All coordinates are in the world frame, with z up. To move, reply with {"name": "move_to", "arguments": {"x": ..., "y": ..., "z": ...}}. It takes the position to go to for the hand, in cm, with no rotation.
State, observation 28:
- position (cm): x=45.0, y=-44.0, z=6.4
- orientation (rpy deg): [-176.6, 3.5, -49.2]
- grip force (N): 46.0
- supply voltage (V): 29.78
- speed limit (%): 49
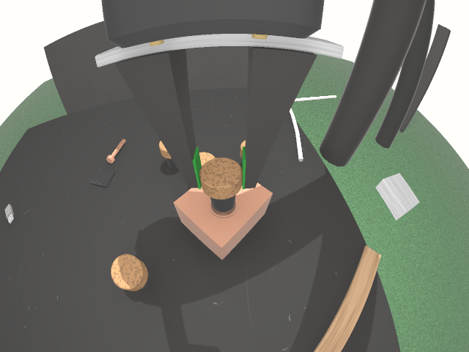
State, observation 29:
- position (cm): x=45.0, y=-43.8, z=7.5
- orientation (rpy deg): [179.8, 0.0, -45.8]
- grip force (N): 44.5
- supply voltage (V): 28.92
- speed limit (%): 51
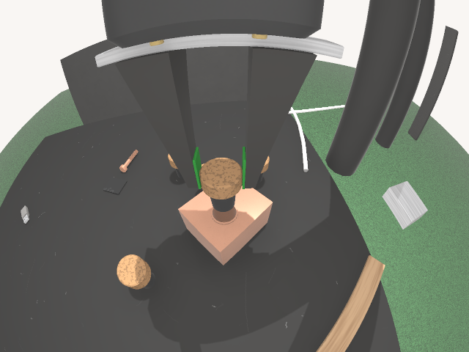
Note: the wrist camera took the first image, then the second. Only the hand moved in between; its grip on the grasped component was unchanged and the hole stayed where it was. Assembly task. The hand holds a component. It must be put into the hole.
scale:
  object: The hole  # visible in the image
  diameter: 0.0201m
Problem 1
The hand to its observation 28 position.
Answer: {"name": "move_to", "arguments": {"x": 45.0, "y": -44.0, "z": 6.4}}
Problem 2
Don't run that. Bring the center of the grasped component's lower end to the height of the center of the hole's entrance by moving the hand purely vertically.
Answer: {"name": "move_to", "arguments": {"x": 45.0, "y": -43.8, "z": 6.1}}
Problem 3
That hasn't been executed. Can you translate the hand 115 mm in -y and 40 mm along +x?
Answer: {"name": "move_to", "arguments": {"x": 49.0, "y": -55.3, "z": 7.5}}
